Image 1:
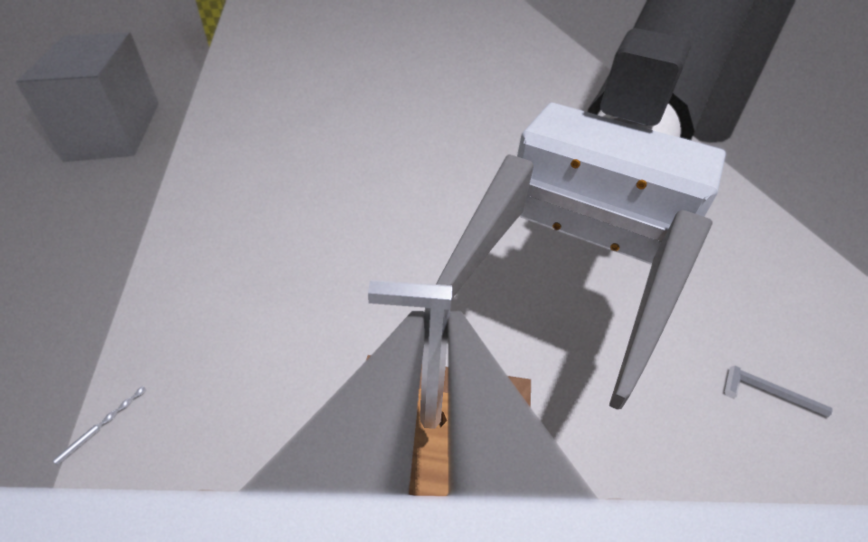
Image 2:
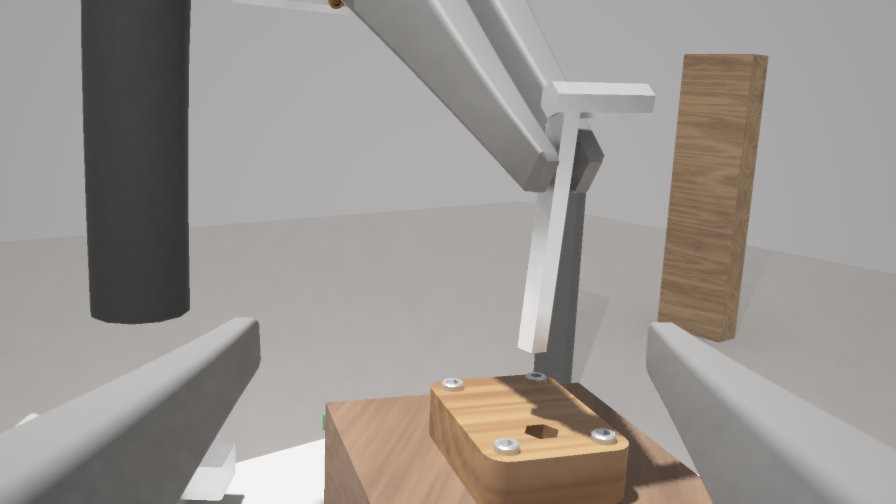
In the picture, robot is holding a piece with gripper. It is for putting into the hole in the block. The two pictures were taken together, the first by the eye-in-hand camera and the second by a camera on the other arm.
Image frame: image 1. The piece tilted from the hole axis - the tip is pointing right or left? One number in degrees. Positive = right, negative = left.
-1.5
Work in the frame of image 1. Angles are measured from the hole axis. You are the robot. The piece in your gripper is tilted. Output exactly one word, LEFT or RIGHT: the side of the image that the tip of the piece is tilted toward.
LEFT
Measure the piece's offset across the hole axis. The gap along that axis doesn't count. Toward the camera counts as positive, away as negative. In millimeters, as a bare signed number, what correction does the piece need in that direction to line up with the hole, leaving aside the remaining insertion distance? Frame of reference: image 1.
-10
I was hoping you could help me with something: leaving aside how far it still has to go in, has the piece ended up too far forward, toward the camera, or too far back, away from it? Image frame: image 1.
forward
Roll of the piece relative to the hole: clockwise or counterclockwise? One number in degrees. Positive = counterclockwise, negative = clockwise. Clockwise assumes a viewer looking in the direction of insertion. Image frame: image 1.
+5.7
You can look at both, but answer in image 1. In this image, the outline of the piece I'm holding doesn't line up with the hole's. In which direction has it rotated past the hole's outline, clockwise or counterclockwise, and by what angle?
Counterclockwise, 5.7°.
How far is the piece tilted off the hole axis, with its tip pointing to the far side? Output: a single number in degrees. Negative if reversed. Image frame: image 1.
-8.7
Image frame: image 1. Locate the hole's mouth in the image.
(436, 418)
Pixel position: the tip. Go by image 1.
(430, 421)
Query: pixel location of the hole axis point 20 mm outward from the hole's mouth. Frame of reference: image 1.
(437, 392)
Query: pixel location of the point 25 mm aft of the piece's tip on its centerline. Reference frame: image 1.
(433, 374)
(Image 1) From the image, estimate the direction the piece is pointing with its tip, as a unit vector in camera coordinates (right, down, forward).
[-0.05, 0.82, 0.57]
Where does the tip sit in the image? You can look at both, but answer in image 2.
(531, 347)
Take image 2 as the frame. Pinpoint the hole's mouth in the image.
(541, 431)
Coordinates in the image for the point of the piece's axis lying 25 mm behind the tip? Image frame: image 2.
(545, 248)
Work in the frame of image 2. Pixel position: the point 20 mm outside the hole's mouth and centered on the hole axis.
(547, 347)
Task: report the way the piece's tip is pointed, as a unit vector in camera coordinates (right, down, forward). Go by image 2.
[-0.09, 0.94, 0.34]
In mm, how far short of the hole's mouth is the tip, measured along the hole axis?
16 mm
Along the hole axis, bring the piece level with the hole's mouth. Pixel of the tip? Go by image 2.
(527, 412)
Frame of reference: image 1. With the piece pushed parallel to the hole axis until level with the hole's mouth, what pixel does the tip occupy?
(429, 442)
